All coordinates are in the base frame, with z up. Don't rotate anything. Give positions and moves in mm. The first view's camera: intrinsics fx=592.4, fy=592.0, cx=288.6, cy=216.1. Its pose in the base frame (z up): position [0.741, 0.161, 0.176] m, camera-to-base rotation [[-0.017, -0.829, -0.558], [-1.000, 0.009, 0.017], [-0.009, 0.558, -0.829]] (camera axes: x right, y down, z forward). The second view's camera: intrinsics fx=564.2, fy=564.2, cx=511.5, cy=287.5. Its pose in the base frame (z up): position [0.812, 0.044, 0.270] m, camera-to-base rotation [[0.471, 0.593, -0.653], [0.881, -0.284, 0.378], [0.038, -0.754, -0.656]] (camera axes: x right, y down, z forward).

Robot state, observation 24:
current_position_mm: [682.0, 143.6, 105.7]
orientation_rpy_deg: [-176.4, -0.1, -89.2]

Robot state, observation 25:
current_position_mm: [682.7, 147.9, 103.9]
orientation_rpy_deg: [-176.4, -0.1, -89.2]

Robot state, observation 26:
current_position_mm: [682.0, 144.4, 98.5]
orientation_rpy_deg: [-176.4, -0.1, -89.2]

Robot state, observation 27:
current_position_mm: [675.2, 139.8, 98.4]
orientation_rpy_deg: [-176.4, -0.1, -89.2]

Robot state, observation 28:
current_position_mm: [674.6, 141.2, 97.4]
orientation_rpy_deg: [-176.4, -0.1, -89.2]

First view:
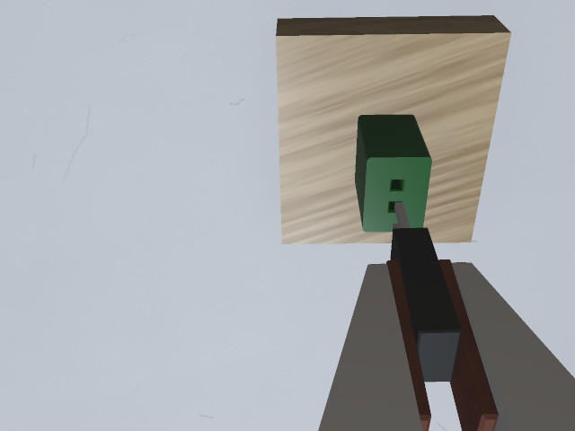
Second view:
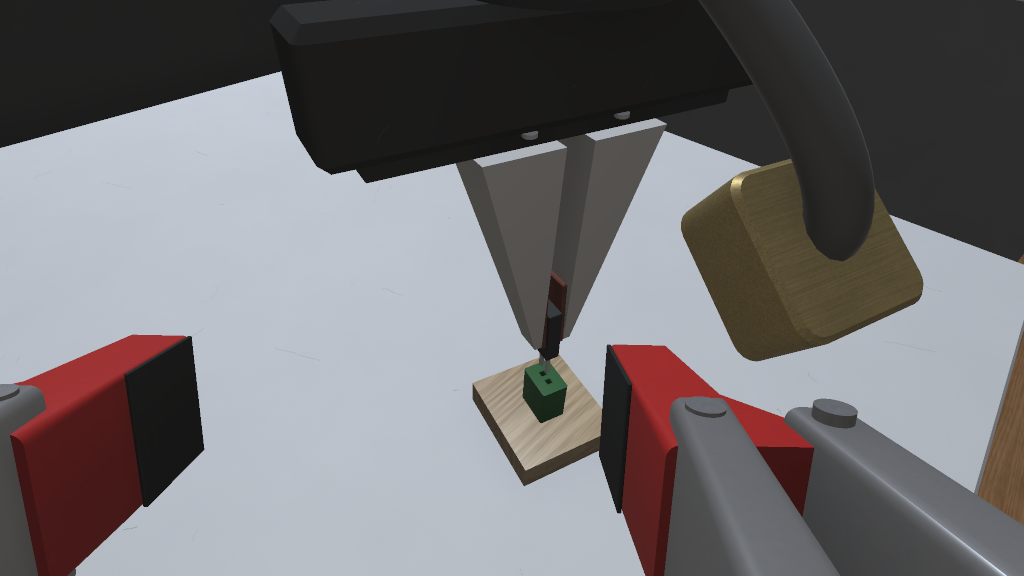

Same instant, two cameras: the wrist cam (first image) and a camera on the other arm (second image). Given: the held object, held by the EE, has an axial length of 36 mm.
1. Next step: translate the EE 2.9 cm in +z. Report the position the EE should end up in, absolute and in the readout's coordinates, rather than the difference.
[674.6, 141.2, 126.4]

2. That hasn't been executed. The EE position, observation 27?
[675.2, 139.8, 98.4]
